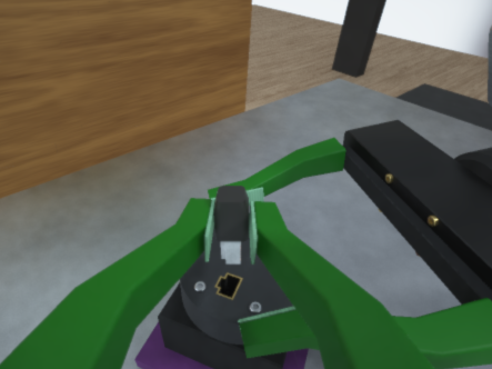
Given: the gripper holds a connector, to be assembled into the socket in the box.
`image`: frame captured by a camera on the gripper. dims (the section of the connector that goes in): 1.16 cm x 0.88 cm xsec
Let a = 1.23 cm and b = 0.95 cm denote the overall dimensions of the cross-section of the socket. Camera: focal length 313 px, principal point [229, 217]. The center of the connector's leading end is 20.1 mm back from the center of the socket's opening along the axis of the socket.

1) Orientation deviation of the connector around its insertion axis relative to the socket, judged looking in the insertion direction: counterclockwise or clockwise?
counterclockwise

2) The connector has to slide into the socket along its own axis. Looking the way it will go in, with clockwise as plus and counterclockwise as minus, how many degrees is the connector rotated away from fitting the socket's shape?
-20°

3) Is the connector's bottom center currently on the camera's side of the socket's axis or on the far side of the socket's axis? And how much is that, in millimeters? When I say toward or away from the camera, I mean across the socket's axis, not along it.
far side, 2.8 mm

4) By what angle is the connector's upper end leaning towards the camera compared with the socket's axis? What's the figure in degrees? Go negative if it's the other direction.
-6

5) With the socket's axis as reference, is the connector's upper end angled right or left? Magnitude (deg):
left, 4°

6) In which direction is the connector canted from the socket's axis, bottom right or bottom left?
right
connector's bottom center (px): [233, 255]
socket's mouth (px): [229, 285]
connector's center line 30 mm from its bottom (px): [231, 202]
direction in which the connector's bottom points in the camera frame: [0.04, 0.80, 0.60]
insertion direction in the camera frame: [-0.03, 0.73, 0.68]
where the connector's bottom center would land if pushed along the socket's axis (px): [232, 281]
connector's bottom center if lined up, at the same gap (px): [231, 260]
